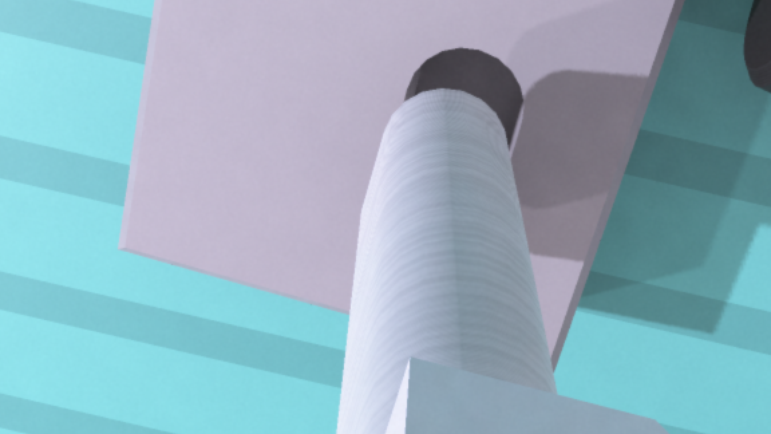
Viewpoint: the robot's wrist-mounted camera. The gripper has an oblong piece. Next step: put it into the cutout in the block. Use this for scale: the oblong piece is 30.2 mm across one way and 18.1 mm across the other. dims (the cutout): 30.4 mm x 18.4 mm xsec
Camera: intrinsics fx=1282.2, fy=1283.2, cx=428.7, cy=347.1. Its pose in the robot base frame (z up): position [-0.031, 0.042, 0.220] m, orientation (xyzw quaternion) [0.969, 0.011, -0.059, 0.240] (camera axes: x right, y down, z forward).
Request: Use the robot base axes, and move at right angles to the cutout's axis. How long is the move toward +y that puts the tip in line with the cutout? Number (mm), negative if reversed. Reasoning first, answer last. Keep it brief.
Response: Move to the right ≈ 1.0 mm, along [0.96, -0.29, 0.00]
Move further from the camera ≈ -1.8 mm, along [-0.29, -0.96, 0.00]
y: 1.0 × -0.29 + -1.8 × -0.96 = 1.4 mm
Answer: +1.4
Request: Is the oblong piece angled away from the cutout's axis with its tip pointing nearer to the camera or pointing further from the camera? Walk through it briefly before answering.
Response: If it were straight, the oblong piece would be seen about 22° from end-on
It's seen about 20° from end-on
Its back end leans 22 - 20 = 2° nearer to the camera, so its tip points further from the camera
Answer: Further
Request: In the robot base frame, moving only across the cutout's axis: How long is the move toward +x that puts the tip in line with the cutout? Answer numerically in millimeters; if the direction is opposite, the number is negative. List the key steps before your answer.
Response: Move to the right ≈ 1.0 mm, along [0.96, -0.29, 0.00]
Move further from the camera ≈ -1.8 mm, along [-0.29, -0.96, 0.00]
x: 1.0 × 0.96 + -1.8 × -0.29 = 1.5 mm
Answer: +1.5
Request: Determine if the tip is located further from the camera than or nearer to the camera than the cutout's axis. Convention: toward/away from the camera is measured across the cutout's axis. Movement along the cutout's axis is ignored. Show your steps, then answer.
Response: Tip at (432, 188), cutout at (454, 143)
Gap along the axis ≈ 16.5 mm
Pushed straight in, it lands at (444, 151)
Its miss has a component of 10.8 px further from the camera
Scale that way ≈ 6.08 px/mm
Offset = 10.8 / 6.08 = 1.8 mm
Answer: Further
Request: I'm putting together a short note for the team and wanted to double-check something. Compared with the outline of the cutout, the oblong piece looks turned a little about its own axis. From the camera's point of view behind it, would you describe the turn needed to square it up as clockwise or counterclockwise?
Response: Counterclockwise
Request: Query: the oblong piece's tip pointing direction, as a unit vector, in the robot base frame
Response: [-0.13, -0.02, -0.99]
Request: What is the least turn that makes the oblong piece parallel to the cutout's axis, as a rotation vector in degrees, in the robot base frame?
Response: [1, -7, 0]
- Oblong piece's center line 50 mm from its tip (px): (436, 342)
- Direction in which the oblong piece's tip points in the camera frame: [-0.01, -0.45, 0.89]
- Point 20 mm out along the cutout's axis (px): (439, 188)
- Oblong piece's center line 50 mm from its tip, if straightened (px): (380, 348)
